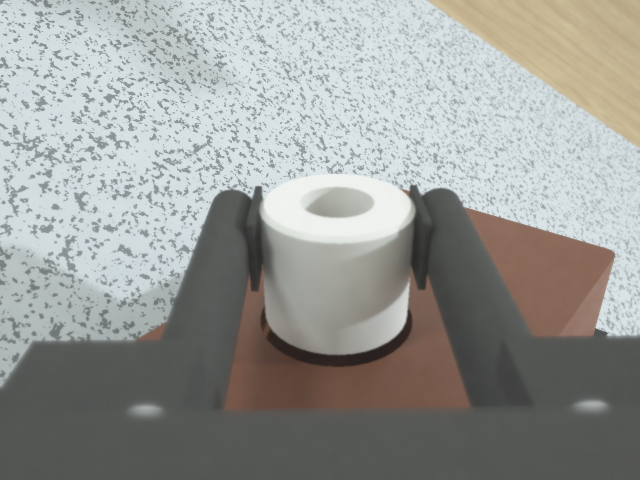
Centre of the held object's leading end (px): (336, 308)
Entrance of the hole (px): (336, 315)
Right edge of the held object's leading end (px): (406, 309)
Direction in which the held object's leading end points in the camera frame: [0.00, 0.88, 0.47]
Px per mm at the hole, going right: 4.7
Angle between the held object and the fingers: 90 degrees
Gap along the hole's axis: 2.6 mm
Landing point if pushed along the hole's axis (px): (335, 318)
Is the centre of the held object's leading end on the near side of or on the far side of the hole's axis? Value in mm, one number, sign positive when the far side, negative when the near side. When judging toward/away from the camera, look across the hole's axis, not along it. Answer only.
-1.0
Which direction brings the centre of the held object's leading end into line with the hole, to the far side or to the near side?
Far side
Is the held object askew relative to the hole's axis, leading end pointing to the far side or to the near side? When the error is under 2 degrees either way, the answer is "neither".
neither
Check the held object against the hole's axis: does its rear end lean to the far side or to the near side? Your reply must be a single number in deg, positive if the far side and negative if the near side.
0
